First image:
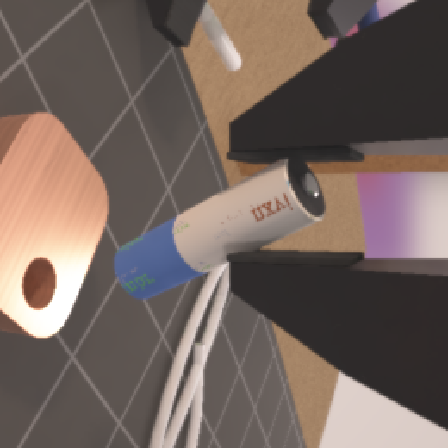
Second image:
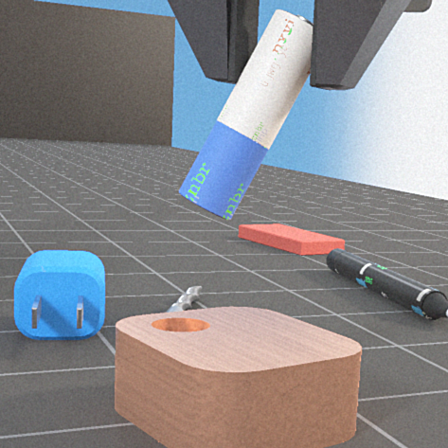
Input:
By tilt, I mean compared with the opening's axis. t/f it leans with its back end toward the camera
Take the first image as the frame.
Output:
true

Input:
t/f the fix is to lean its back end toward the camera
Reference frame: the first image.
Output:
false

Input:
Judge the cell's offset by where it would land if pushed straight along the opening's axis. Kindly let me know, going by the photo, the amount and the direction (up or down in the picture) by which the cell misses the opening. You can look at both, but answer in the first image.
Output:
Up, 5.2 mm

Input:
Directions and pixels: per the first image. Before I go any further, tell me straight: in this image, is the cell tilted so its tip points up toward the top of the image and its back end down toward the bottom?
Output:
No
